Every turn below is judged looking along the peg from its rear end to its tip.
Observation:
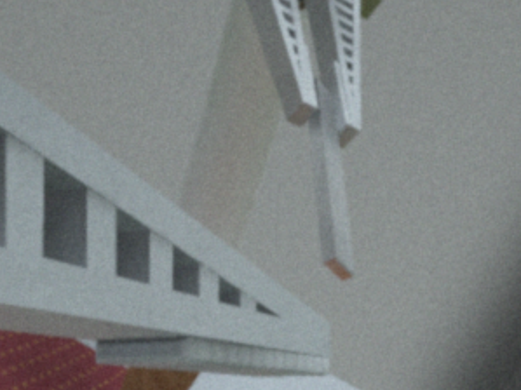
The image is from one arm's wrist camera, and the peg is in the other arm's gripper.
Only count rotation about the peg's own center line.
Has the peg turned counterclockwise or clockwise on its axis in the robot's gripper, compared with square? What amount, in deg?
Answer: counterclockwise, 20 deg
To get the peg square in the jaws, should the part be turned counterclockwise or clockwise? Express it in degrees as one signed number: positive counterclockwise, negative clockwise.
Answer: -20
